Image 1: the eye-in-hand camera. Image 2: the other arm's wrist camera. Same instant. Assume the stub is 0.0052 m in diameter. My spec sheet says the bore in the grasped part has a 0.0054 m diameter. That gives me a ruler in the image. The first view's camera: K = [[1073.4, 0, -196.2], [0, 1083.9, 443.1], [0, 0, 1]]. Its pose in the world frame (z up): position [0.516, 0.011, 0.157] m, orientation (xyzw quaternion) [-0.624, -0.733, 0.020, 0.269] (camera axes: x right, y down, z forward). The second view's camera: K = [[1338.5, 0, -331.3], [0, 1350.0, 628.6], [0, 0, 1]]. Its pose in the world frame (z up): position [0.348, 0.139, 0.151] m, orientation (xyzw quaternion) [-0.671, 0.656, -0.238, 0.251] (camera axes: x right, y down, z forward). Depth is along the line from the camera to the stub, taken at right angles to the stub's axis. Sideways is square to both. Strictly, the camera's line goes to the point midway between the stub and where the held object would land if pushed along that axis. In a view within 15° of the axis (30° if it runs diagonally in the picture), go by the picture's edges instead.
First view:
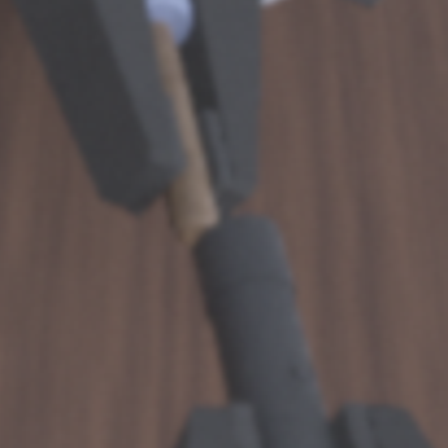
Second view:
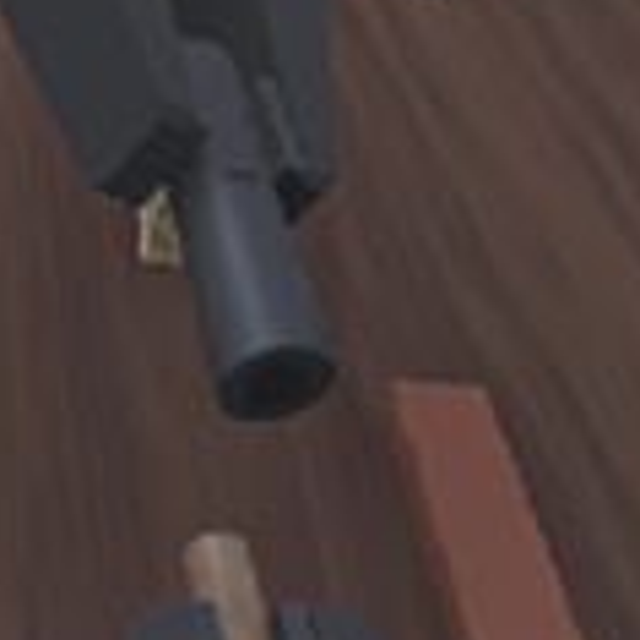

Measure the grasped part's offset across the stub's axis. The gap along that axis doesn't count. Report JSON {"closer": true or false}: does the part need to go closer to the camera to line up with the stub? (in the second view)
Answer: {"closer": false}
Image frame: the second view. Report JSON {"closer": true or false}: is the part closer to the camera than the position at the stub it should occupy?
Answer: {"closer": true}
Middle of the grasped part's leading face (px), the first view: (234, 241)
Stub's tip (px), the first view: (198, 235)
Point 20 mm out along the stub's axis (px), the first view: (227, 361)
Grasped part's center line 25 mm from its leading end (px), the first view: (279, 422)
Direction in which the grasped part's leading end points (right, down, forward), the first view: [0.03, -0.85, 0.53]
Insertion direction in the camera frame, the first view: [0.03, -0.85, 0.53]
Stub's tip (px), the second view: (214, 546)
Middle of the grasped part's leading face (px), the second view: (276, 386)
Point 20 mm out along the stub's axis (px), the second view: (172, 373)
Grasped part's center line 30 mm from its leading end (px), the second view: (208, 154)
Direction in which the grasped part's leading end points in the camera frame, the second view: [-0.02, 0.84, -0.54]
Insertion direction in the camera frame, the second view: [-0.02, 0.84, -0.54]
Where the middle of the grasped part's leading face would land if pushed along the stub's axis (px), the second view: (304, 480)
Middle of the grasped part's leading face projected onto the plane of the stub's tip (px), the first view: (218, 178)
